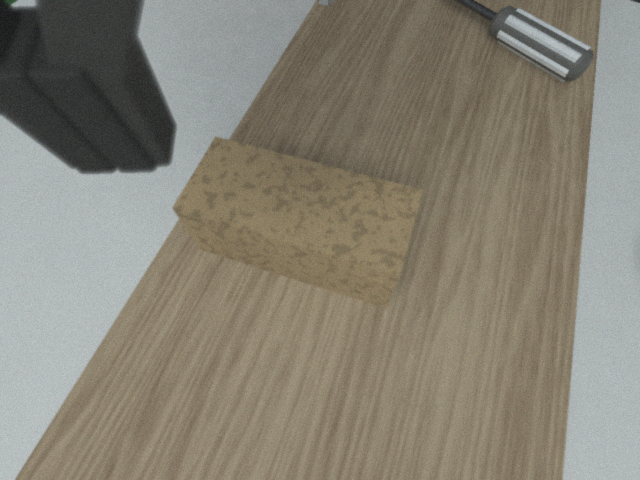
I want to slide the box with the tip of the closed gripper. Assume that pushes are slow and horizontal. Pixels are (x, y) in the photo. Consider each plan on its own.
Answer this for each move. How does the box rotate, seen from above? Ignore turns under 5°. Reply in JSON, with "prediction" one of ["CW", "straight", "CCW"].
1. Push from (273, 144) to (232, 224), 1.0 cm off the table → {"prediction": "CCW"}
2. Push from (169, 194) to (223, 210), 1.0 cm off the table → {"prediction": "straight"}
